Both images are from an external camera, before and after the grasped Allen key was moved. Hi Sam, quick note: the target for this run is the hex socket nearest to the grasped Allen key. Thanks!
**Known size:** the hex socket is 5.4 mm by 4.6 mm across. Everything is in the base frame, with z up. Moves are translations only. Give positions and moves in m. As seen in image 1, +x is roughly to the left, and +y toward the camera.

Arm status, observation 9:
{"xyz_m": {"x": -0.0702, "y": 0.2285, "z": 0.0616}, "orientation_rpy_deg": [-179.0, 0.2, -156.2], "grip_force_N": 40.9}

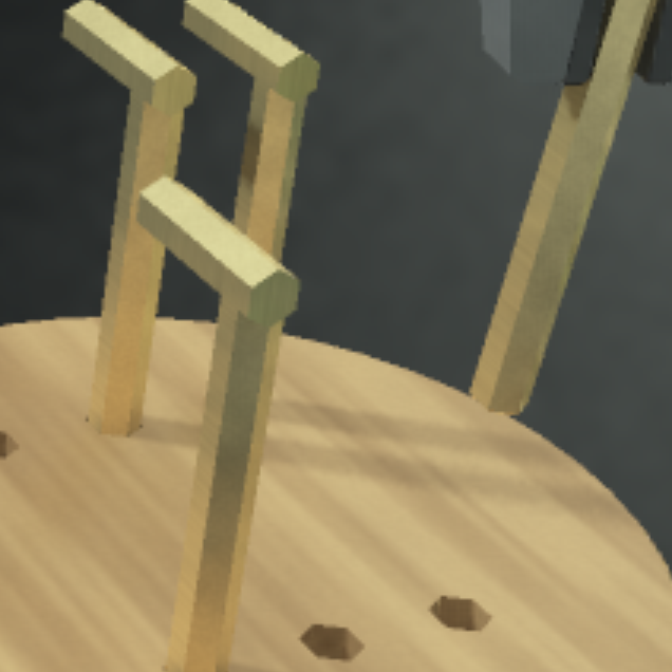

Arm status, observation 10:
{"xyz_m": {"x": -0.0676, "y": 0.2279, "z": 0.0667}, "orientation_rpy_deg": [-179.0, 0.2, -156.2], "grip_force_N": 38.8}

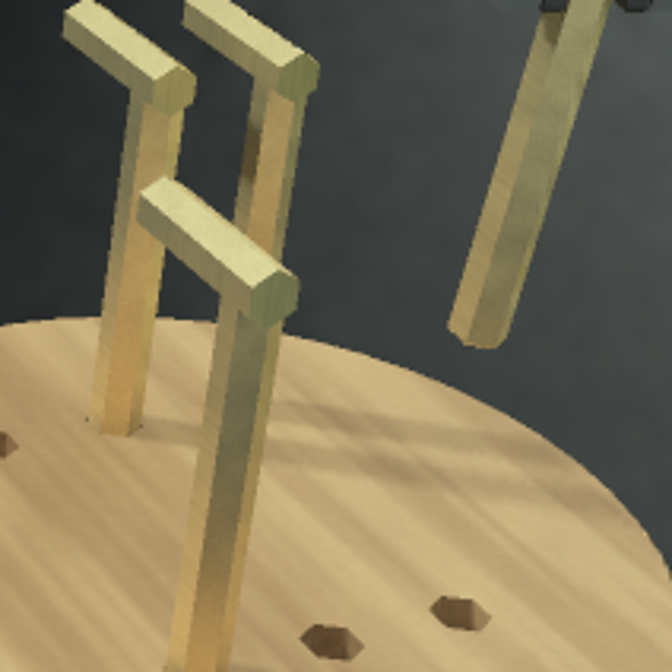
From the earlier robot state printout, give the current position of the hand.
{"x": -0.0676, "y": 0.2279, "z": 0.0667}
